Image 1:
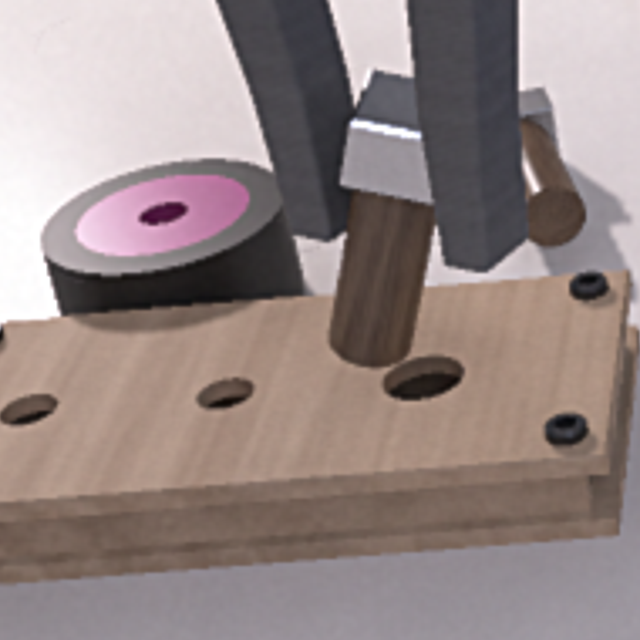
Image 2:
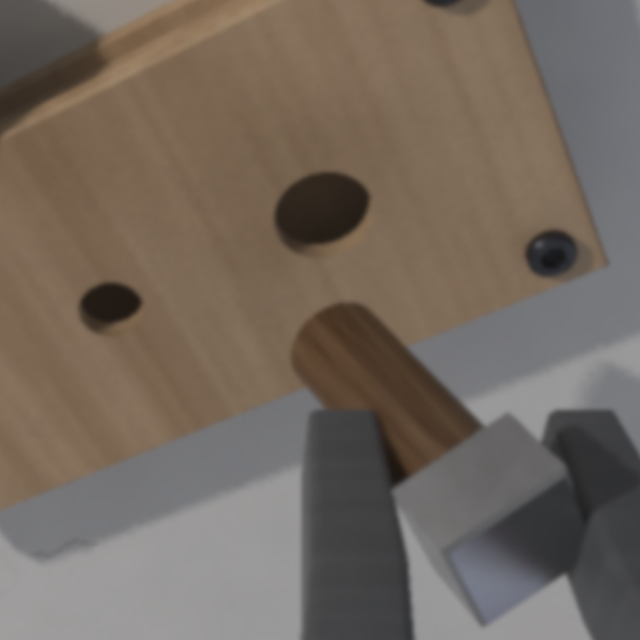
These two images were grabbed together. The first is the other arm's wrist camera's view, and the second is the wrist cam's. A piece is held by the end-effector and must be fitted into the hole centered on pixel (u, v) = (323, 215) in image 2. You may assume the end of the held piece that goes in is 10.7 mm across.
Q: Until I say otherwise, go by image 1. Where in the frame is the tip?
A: [369, 341]
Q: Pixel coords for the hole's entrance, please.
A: [423, 377]
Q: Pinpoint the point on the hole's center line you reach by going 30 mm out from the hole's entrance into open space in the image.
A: [384, 179]
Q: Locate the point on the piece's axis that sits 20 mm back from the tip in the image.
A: [393, 216]
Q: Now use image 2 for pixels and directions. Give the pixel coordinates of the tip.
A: [334, 344]
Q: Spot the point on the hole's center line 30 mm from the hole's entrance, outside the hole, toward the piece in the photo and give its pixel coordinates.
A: [361, 382]
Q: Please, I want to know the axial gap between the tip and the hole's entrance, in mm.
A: 11 mm
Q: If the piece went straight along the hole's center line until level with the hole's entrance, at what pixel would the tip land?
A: [322, 286]
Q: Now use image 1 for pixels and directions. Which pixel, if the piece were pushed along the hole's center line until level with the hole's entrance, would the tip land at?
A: [385, 415]
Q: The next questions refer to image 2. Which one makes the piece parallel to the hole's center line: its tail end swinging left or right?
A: left
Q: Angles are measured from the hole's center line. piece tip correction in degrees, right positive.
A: 20
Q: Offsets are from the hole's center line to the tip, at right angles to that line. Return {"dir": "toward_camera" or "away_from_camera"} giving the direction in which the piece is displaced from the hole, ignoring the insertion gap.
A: {"dir": "away_from_camera"}
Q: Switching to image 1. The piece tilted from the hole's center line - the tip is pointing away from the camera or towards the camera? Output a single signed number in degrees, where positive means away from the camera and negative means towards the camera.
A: 11
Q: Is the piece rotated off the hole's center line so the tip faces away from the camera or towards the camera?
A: away
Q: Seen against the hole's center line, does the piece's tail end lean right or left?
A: right
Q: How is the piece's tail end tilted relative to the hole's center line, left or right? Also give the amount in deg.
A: right, 17°
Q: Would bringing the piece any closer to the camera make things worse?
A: Yes
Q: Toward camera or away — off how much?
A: 7 mm toward the camera.
